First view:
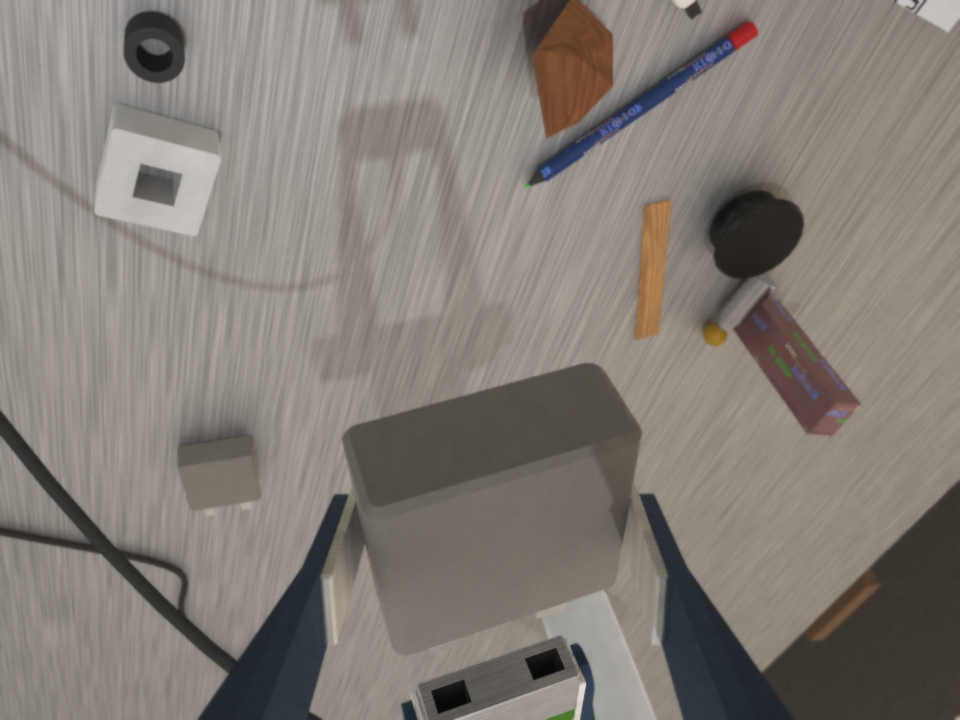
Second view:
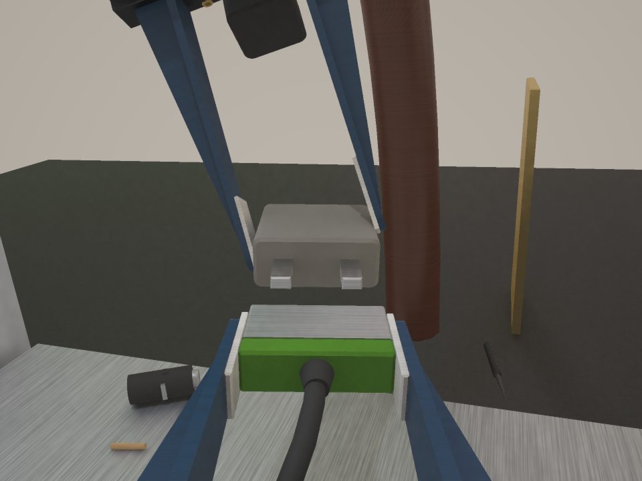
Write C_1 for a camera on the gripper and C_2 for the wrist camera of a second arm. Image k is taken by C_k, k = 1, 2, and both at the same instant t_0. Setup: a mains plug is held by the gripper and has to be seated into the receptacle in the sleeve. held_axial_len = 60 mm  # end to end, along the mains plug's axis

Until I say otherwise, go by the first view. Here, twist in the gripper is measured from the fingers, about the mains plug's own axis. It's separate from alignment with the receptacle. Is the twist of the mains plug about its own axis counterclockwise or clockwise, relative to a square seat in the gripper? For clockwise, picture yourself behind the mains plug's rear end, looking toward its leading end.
counterclockwise
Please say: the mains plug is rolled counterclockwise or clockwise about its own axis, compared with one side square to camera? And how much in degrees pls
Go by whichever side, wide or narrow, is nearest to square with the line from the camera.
counterclockwise, 19 deg
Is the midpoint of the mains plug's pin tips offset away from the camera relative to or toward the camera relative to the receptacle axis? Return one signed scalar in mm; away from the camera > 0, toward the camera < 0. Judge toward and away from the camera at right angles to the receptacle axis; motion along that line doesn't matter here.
0.0
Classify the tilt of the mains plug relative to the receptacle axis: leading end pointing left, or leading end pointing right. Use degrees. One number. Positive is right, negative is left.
0
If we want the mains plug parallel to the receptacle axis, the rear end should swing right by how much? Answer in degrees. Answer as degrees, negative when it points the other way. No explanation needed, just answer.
0
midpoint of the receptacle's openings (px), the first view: (498, 679)
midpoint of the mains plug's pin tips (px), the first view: (495, 623)
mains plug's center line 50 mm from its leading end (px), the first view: (492, 469)
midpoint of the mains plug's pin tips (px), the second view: (316, 283)
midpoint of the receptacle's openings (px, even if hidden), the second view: (317, 322)
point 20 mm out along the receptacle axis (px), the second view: (317, 291)
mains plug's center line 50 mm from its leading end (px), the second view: (316, 232)
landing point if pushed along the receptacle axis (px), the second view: (315, 323)
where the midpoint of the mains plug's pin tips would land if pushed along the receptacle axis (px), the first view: (496, 680)
